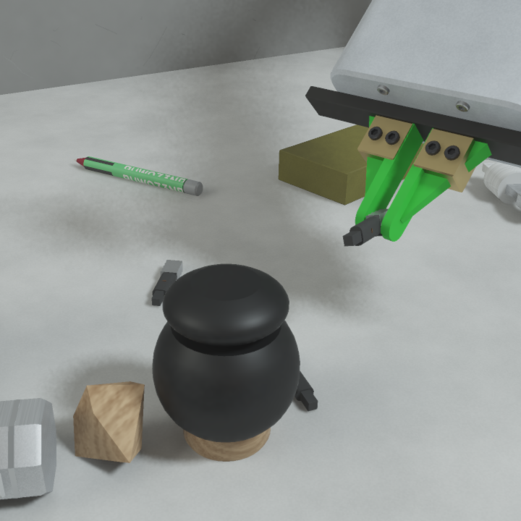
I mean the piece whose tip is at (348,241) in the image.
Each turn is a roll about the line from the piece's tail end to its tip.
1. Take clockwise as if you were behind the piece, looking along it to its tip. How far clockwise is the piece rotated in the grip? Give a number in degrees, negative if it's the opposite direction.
19
